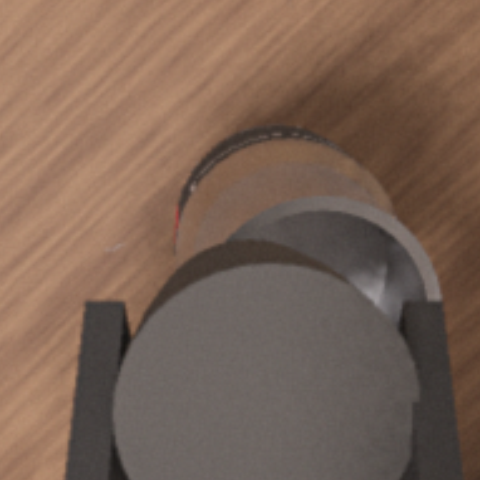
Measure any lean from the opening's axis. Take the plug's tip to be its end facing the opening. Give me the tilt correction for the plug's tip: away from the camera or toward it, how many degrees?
Toward the camera, 2°

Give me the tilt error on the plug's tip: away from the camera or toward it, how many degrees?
Away from the camera, 2°

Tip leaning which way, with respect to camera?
Away from the camera.

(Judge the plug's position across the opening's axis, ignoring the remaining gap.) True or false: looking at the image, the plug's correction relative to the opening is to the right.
True

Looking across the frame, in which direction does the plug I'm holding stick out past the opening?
To the left.

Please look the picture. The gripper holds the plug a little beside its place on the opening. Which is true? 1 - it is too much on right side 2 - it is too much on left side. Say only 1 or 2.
2
